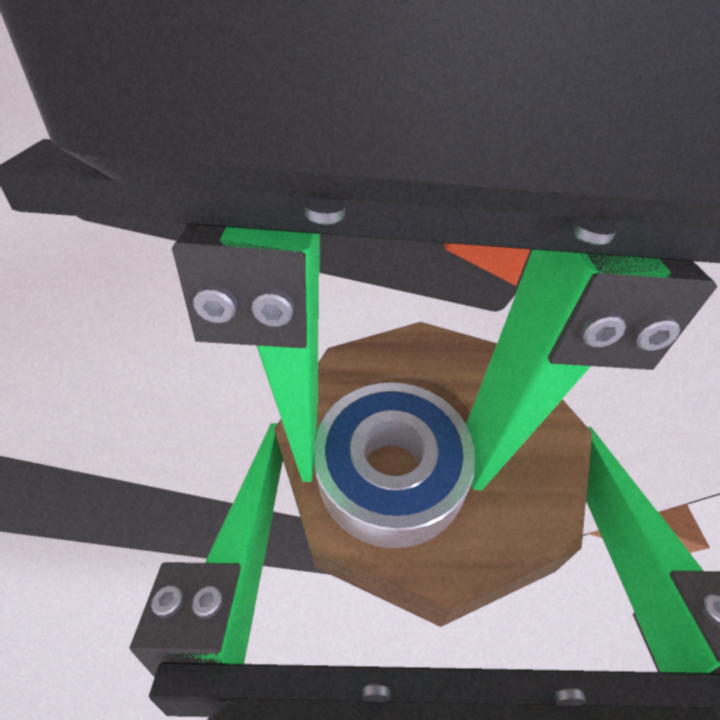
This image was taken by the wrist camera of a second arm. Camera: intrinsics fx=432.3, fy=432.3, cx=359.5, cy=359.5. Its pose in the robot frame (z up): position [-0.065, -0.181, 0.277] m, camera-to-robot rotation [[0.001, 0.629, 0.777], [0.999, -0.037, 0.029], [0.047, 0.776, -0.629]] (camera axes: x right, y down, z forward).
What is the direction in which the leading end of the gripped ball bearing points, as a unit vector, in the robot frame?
[1.00, 0.01, 0.01]
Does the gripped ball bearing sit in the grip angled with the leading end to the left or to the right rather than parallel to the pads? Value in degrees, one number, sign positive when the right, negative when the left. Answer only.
5.0
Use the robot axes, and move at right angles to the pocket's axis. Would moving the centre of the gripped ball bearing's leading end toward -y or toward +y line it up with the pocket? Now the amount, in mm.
+y, 7 mm
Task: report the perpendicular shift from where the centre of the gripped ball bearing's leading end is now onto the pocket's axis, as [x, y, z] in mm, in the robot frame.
[0.7, 6.9, -14.8]
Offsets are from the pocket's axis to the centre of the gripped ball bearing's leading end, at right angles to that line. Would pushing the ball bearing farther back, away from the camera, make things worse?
No
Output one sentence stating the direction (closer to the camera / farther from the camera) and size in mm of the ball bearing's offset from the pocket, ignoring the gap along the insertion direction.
The ball bearing is 16 mm closer to the camera.
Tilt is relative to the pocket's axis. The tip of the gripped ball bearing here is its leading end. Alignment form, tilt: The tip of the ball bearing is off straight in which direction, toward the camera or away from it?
The tip is off straight by 2.6° away from the camera.
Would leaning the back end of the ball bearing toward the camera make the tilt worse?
Yes
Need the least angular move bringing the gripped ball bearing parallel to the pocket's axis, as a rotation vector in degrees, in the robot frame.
[0, -3, -1]
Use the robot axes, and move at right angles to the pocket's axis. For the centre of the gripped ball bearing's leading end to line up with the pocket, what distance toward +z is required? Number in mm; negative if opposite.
-15
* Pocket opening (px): [409, 427]
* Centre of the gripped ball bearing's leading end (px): [391, 470]
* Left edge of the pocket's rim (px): [343, 418]
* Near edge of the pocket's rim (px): [402, 490]
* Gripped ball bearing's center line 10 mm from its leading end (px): [393, 452]
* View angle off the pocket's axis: 33.4°
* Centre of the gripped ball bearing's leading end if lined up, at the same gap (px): [411, 420]
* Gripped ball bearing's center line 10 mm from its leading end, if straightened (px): [393, 450]
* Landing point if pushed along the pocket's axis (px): [390, 477]
